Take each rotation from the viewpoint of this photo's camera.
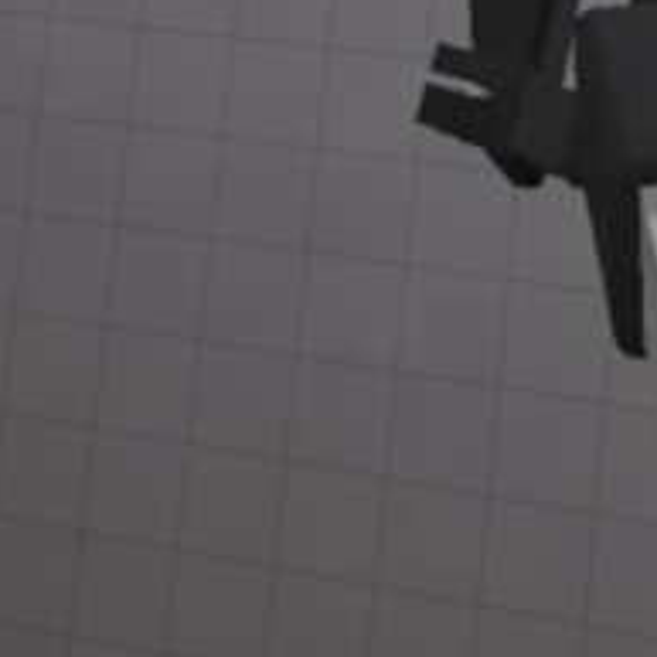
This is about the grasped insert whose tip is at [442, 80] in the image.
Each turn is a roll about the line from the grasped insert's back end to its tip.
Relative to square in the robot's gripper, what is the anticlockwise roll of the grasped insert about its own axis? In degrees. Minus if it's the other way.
-10
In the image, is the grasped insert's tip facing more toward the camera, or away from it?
Toward
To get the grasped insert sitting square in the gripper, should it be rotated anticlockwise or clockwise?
Anticlockwise
